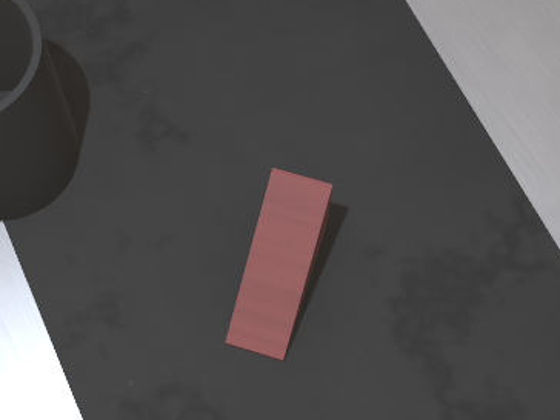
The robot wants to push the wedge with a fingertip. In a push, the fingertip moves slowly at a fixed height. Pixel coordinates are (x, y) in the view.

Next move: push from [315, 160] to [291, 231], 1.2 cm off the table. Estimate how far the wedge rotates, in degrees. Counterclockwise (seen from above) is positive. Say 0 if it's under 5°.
0
